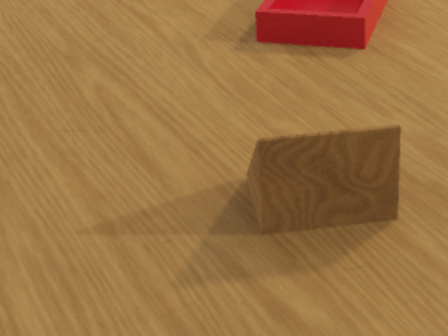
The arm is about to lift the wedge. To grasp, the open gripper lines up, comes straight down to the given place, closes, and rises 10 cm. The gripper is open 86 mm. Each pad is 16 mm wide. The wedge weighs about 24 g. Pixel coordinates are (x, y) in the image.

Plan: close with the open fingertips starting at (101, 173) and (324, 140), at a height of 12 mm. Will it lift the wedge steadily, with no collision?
No.
